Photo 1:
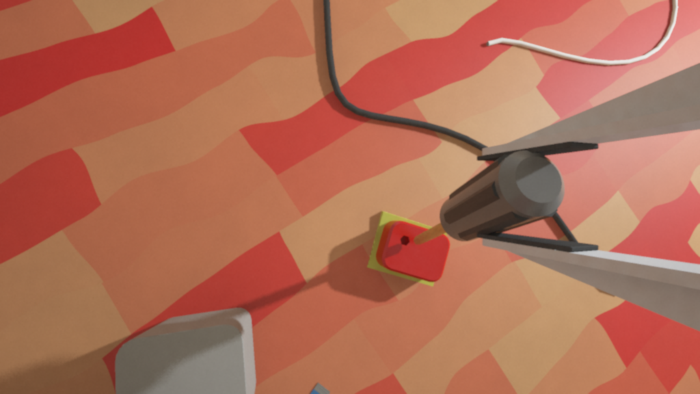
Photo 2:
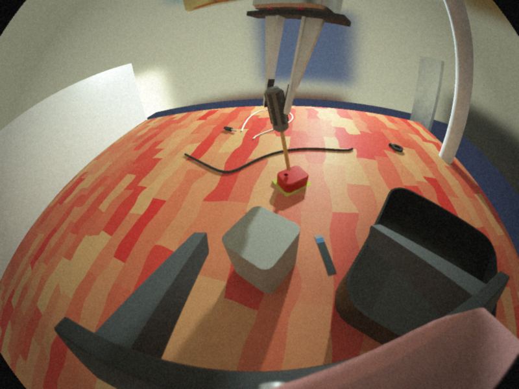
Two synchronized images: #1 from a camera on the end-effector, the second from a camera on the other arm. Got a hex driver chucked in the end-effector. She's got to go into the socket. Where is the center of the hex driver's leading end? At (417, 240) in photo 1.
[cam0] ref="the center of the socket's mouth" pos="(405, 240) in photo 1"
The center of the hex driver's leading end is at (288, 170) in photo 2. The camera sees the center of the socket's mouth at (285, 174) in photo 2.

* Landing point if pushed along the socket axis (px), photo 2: (288, 172)
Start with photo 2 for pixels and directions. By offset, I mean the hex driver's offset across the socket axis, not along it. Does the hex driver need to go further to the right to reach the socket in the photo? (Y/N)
N
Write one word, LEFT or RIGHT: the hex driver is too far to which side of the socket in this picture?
RIGHT
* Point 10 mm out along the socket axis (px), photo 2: (286, 168)
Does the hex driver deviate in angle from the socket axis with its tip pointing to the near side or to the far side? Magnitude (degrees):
Near side, 4 degrees
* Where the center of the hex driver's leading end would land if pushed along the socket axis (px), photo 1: (414, 240)
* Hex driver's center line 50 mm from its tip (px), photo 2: (282, 136)
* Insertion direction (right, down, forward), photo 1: [-0.17, 0.06, 0.98]
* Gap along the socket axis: 4 mm
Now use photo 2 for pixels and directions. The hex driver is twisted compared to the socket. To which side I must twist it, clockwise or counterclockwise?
Clockwise
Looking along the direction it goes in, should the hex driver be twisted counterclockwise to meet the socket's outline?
No.
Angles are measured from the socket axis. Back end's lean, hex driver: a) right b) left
b
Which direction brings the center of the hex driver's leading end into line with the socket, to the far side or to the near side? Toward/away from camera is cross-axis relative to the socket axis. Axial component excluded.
Near side
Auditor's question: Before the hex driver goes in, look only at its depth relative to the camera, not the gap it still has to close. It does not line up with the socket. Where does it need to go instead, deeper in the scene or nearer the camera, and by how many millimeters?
Nearer the camera, 5 mm
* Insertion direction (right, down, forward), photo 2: [0.03, 0.67, 0.74]
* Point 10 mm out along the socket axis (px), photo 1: (411, 241)
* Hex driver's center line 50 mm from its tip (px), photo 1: (451, 223)
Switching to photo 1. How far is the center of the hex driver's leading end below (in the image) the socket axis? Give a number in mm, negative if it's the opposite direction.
-1
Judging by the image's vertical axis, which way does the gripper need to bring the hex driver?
Down
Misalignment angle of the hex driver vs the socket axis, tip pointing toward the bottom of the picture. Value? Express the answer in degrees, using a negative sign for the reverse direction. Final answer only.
+11
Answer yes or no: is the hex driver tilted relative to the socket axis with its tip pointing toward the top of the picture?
No
